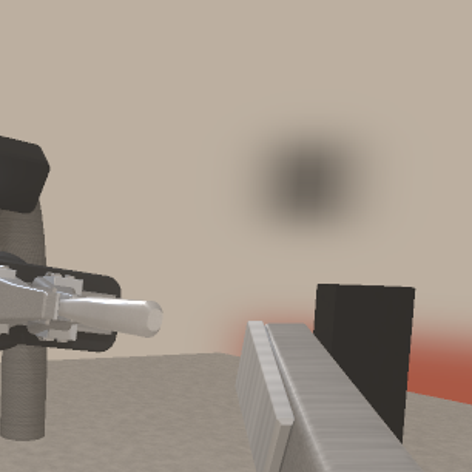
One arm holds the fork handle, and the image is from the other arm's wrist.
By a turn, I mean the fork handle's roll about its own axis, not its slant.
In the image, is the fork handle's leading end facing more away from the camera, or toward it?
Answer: toward
